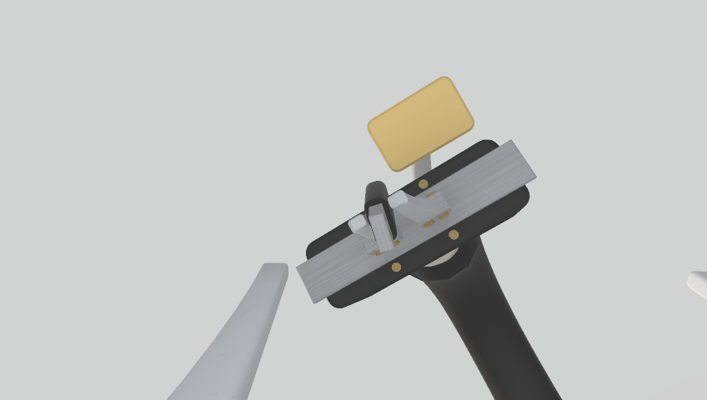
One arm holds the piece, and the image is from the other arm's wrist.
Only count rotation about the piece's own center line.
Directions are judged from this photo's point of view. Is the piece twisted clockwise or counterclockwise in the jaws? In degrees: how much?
clockwise, 14°
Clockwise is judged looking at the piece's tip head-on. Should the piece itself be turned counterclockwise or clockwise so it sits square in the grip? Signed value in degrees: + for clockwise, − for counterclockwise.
-14
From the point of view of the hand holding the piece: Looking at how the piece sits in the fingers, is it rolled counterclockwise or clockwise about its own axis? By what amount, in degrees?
counterclockwise, 14°
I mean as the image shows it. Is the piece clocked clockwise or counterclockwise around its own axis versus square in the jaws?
clockwise
